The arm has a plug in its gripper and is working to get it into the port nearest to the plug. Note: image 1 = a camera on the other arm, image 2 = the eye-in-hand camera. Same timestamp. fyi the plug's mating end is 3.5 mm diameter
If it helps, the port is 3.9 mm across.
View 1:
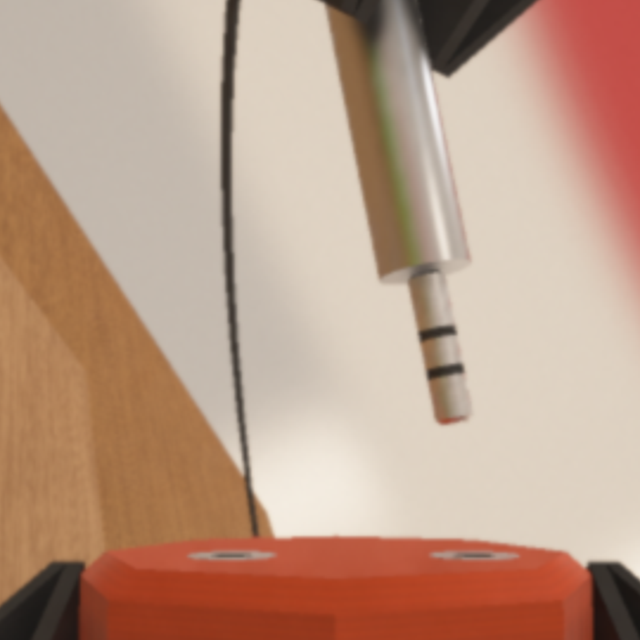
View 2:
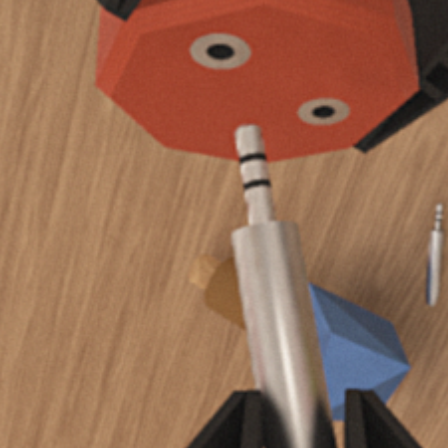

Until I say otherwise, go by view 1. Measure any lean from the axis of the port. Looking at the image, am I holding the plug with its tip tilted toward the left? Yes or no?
No
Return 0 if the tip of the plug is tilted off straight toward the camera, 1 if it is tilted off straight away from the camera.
1
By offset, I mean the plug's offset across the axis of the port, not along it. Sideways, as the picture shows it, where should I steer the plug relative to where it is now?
Further right
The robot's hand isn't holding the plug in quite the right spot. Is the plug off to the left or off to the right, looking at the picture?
It's off to the left.
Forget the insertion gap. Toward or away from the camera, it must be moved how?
Away from the camera
